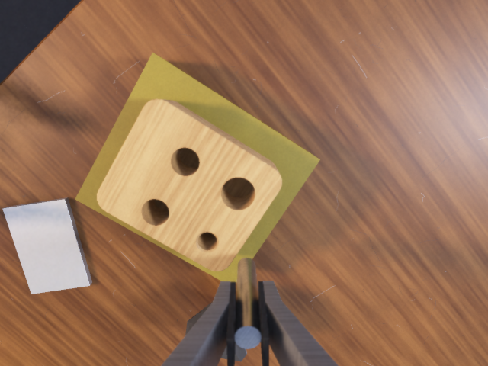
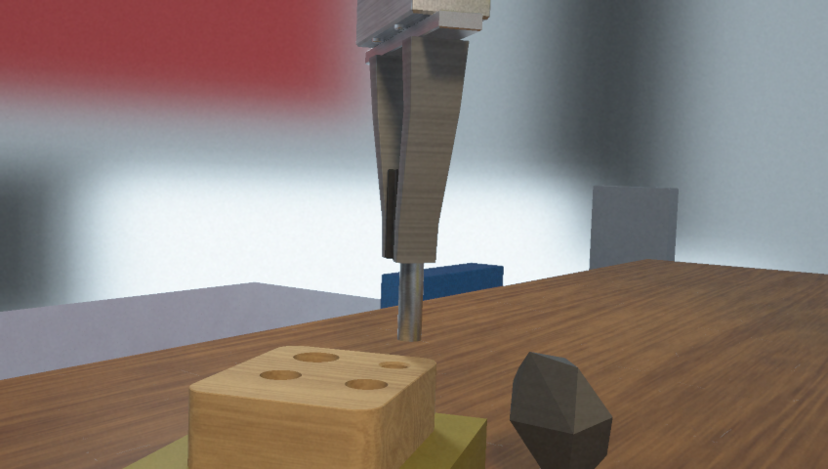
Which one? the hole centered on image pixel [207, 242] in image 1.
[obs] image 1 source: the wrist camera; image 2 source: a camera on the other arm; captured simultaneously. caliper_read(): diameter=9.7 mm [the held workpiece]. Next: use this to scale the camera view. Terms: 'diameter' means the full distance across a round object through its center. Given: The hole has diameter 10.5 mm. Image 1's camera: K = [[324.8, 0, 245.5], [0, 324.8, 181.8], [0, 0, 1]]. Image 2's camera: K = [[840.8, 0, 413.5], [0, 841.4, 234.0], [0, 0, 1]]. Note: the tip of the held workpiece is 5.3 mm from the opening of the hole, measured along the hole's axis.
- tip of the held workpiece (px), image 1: (246, 265)
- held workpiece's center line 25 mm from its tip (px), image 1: (247, 292)
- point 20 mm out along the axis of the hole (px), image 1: (202, 259)
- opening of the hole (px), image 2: (394, 365)
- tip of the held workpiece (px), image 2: (409, 339)
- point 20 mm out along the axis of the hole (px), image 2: (396, 311)
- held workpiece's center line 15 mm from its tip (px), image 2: (410, 302)
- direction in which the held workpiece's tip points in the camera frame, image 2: [-0.03, 1.00, 0.07]
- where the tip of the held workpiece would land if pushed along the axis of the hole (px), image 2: (408, 352)
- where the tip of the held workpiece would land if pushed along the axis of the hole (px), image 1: (246, 261)
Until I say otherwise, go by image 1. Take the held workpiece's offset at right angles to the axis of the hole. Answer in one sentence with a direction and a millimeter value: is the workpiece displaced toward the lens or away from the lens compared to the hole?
It is displaced 8.7 mm away from the lens.
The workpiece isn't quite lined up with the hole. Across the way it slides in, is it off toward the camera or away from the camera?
away
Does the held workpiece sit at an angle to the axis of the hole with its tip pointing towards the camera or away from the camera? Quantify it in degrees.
0°
